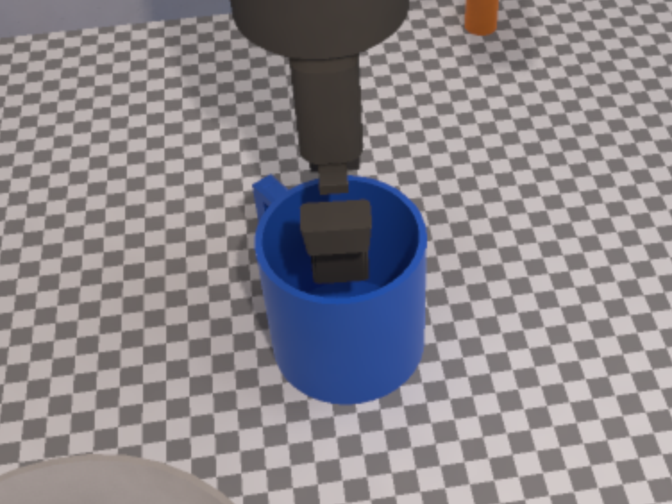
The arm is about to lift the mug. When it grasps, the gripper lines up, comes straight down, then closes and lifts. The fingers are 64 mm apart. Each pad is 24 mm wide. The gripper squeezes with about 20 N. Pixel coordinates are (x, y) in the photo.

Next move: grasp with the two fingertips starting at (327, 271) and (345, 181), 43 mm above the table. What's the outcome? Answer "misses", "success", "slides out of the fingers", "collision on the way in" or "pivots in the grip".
success
